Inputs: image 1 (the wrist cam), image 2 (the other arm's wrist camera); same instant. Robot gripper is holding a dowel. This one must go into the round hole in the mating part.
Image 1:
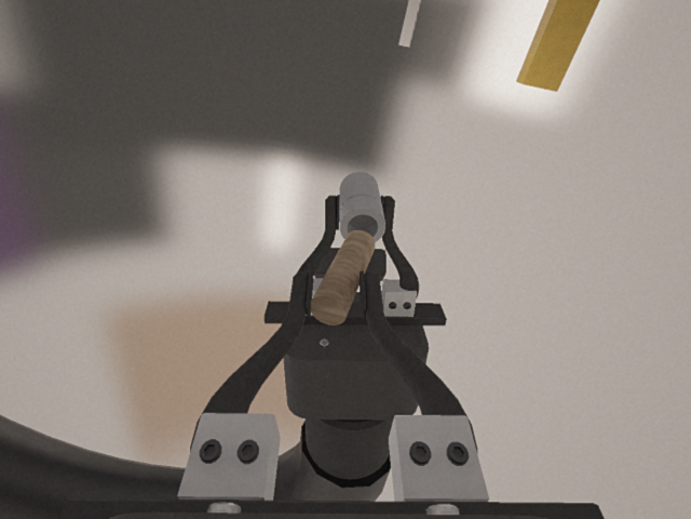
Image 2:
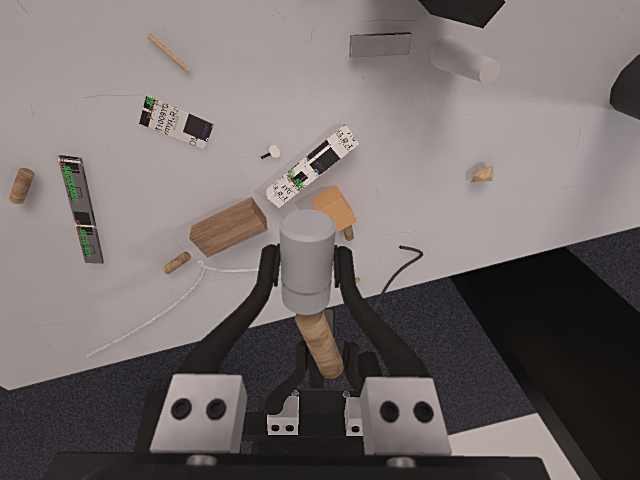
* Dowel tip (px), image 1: (360, 243)
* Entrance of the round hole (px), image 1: (362, 228)
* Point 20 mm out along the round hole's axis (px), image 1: (365, 256)
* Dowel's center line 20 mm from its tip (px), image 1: (346, 272)
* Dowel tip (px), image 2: (308, 315)
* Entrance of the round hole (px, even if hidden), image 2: (306, 296)
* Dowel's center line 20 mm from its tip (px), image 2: (321, 342)
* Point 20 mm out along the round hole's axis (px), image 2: (305, 328)
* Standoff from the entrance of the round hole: 11 mm
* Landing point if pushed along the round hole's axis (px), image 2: (309, 297)
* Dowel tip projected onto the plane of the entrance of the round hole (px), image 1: (359, 228)
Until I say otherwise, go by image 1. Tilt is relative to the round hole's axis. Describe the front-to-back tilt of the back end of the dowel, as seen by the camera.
Leaning toward the camera
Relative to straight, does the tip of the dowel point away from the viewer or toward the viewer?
away
